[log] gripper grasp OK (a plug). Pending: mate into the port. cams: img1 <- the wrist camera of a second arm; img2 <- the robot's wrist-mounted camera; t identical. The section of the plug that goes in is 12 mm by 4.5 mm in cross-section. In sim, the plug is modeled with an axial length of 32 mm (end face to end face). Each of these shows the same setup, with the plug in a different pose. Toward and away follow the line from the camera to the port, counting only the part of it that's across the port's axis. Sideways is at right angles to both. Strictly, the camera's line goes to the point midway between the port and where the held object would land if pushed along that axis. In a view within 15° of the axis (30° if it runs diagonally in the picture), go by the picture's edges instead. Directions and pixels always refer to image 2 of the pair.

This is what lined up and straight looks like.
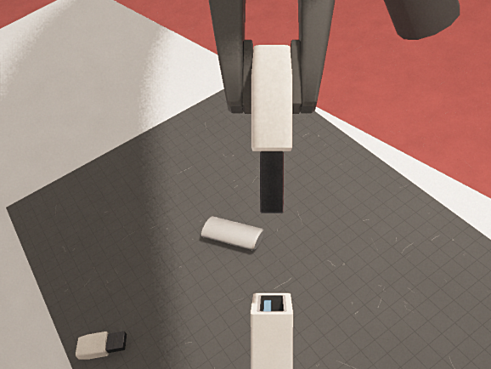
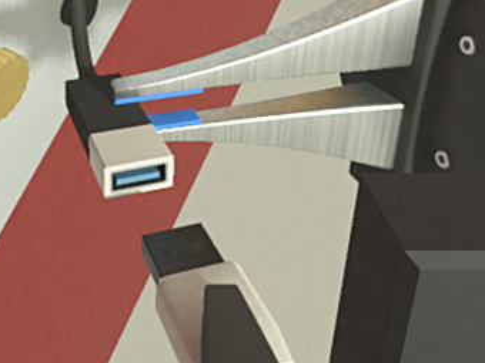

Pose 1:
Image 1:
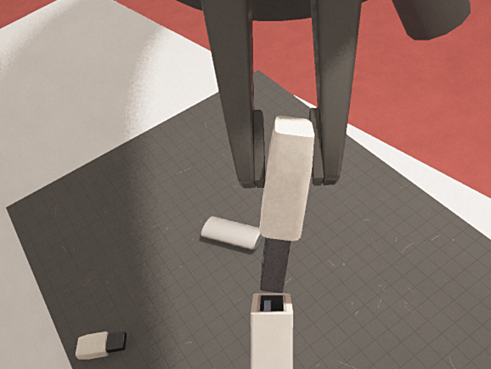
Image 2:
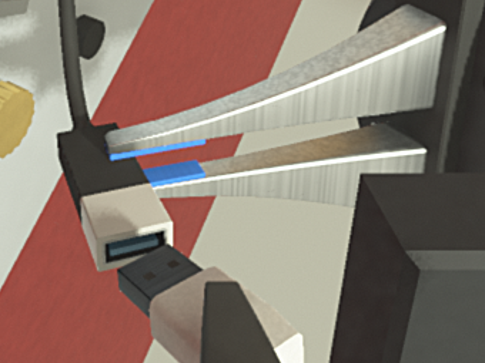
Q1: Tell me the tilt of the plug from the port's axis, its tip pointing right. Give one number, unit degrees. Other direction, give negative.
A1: -19

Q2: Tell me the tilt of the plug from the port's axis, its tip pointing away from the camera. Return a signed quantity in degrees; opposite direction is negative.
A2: 2

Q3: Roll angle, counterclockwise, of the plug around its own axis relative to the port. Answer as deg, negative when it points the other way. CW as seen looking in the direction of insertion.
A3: 0

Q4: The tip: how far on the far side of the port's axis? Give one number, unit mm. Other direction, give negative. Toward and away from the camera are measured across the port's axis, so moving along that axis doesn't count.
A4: 0

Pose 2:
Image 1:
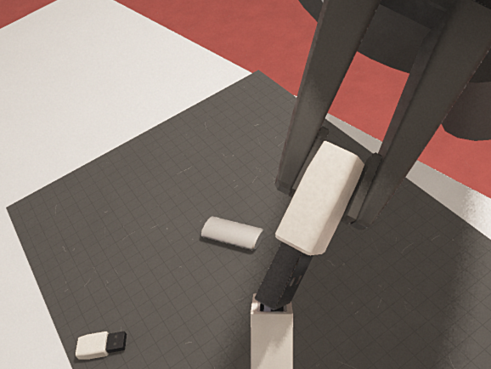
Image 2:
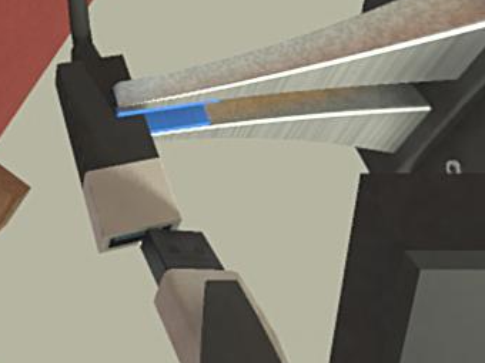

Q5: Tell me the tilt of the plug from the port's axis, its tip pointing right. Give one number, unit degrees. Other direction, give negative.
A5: -6

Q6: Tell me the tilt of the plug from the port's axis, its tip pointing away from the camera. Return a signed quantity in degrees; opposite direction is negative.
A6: 25

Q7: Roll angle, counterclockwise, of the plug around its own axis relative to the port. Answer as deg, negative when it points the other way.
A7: -18

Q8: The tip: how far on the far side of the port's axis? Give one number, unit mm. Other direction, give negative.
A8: 1

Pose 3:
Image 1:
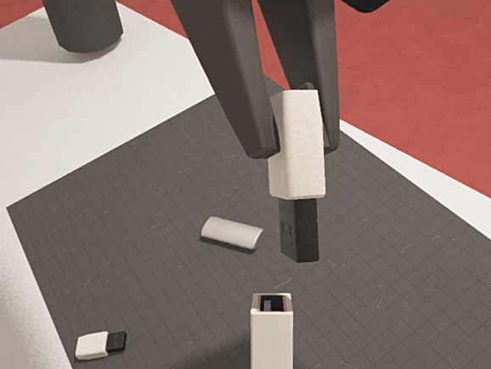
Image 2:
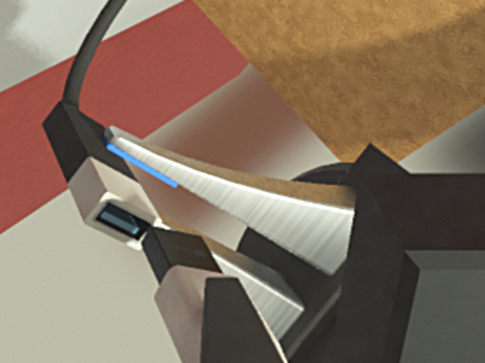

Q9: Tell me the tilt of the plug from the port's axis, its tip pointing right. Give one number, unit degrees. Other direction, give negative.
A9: 3

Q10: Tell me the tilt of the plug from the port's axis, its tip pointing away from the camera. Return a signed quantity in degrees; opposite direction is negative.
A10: -1

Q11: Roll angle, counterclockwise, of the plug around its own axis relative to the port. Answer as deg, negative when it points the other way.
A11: 14

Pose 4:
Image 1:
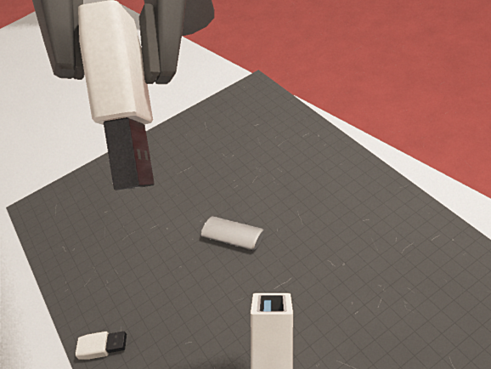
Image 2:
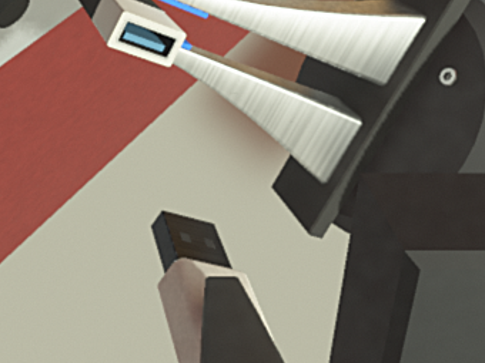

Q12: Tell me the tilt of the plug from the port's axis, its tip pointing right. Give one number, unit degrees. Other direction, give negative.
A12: 9

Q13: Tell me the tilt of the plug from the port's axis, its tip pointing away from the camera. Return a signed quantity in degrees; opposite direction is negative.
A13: -3

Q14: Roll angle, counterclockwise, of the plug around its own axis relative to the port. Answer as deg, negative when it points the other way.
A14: 0

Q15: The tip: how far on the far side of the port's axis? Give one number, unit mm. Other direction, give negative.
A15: 23

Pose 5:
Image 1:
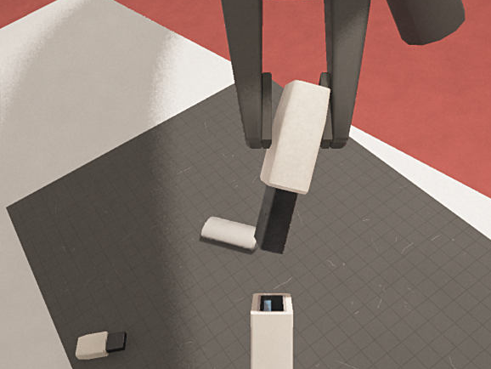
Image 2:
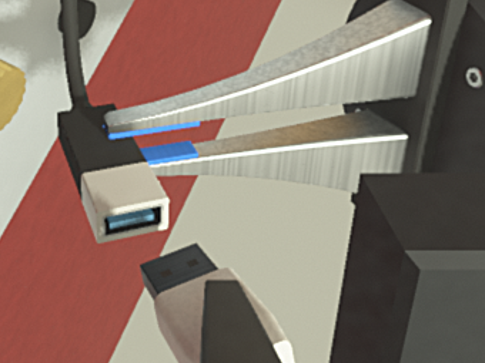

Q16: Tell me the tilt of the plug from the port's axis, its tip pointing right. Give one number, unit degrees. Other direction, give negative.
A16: -6

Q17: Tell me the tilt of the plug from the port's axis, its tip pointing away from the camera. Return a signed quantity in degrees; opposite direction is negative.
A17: 13

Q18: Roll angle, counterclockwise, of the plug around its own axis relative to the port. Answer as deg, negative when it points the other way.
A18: 8

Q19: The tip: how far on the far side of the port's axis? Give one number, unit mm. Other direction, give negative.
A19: 2
